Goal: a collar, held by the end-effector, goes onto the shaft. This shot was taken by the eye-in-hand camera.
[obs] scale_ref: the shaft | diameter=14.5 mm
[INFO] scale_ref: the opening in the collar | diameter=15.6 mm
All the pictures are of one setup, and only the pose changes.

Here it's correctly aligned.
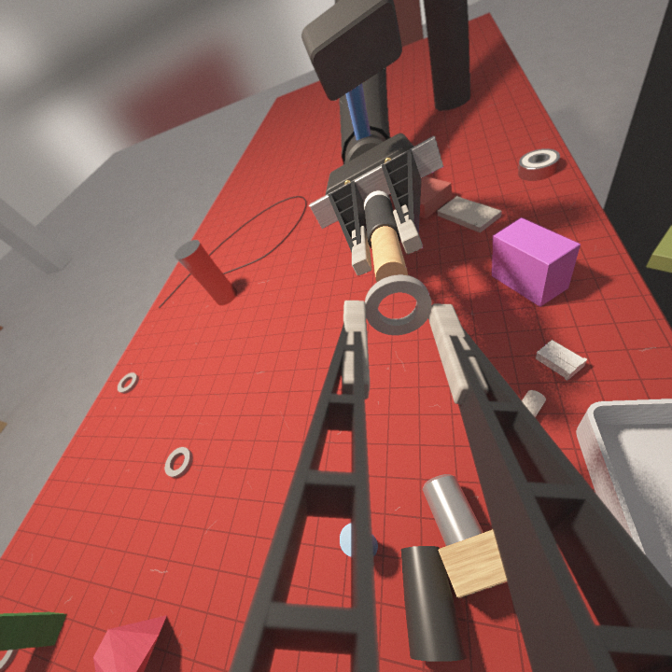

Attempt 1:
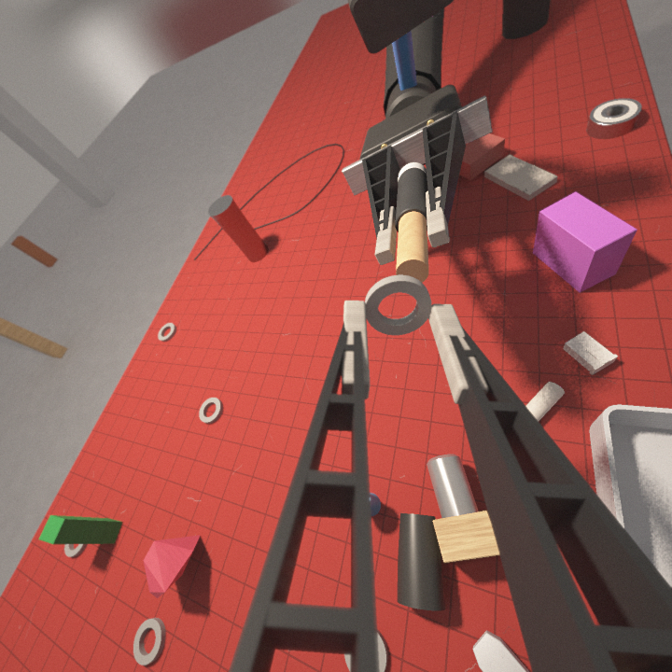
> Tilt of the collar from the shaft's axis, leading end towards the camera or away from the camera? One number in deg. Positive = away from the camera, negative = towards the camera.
8
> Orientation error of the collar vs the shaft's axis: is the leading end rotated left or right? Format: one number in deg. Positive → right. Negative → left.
-8
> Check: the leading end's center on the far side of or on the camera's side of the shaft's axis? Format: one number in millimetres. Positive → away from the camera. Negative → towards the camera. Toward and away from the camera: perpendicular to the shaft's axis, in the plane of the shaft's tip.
-2.8
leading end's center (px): (396, 303)
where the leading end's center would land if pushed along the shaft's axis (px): (398, 268)

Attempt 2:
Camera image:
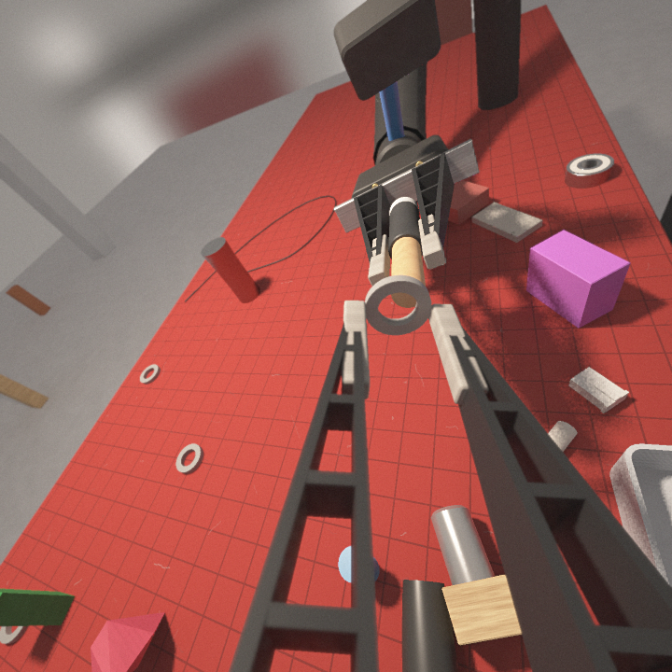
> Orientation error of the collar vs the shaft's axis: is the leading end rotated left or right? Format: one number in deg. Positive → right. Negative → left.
-6
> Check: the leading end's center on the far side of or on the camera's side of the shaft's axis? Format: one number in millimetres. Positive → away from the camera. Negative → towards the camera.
-1.0
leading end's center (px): (396, 303)
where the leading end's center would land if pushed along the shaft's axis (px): (396, 292)
